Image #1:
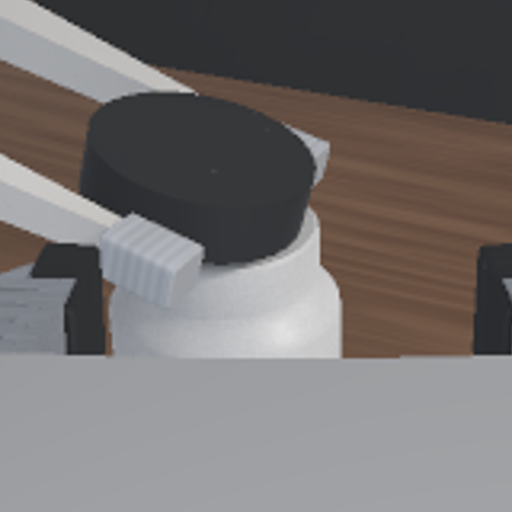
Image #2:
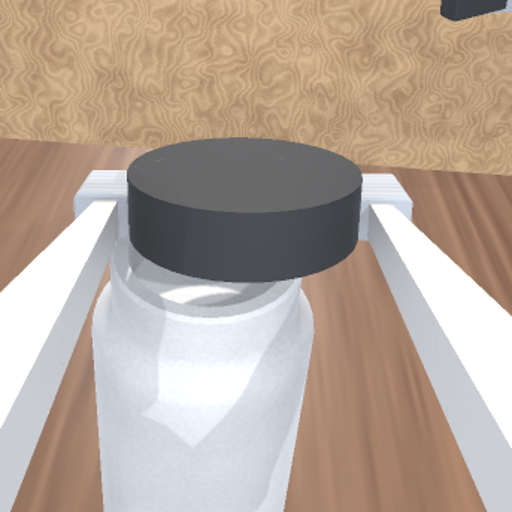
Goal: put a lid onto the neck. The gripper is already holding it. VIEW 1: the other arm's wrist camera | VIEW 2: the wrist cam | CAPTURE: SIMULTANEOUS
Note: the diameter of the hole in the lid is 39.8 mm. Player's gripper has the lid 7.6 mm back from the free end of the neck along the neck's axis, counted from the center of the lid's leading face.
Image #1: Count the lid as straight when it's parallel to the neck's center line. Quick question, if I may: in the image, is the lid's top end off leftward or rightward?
It is off 13° rightward.
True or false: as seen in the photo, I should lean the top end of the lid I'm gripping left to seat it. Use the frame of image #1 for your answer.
True
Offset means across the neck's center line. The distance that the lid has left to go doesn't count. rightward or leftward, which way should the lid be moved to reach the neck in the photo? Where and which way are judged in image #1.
rightward
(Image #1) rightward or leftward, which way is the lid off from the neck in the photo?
leftward
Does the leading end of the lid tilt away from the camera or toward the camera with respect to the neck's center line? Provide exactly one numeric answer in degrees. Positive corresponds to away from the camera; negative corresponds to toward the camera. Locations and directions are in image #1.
+5
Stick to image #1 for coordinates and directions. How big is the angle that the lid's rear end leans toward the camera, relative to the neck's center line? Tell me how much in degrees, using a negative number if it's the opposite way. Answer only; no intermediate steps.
+5
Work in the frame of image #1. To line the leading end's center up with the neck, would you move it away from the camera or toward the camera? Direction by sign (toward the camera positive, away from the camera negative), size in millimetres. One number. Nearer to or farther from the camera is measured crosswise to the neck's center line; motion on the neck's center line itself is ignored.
-4.4
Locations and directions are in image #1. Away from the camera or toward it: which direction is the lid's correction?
Away from the camera.
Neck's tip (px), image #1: (220, 224)
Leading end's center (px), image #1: (190, 200)
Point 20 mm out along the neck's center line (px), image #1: (216, 130)
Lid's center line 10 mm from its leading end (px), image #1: (200, 155)
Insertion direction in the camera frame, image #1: [0.02, 0.95, 0.31]
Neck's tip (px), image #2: (208, 250)
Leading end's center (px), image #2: (243, 229)
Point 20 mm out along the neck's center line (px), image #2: (212, 165)
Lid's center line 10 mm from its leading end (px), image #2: (244, 180)
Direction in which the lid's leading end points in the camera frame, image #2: [-0.02, 0.96, 0.29]
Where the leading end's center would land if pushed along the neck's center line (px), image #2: (241, 260)
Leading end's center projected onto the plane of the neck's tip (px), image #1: (193, 236)
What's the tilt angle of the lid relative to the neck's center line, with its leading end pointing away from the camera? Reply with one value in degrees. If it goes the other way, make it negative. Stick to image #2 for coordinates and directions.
-14
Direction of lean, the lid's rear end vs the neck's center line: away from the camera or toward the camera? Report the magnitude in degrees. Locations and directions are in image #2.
14° away
